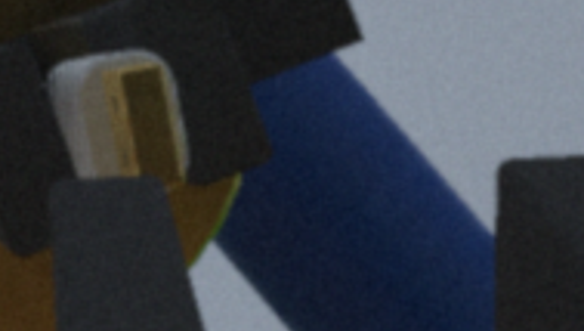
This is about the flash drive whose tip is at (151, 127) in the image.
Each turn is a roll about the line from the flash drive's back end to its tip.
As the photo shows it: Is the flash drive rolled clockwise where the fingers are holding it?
yes
